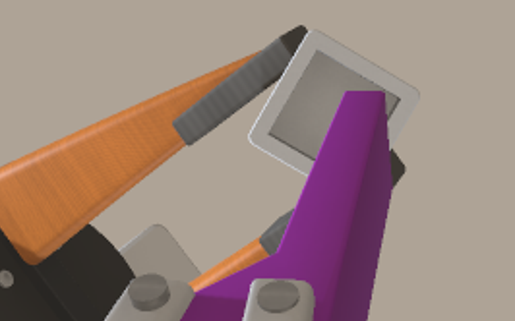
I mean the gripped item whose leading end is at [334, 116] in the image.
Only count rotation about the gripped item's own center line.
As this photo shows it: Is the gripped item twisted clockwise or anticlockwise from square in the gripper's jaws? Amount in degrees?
Anticlockwise, 23.7 deg
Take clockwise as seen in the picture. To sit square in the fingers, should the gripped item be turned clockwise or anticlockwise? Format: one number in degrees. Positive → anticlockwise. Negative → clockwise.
-23.7
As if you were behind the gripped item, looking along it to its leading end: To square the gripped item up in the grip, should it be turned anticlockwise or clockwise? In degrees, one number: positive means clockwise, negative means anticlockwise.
-23.7
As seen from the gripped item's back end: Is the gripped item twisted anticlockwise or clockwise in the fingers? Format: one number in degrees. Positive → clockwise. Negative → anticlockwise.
23.7
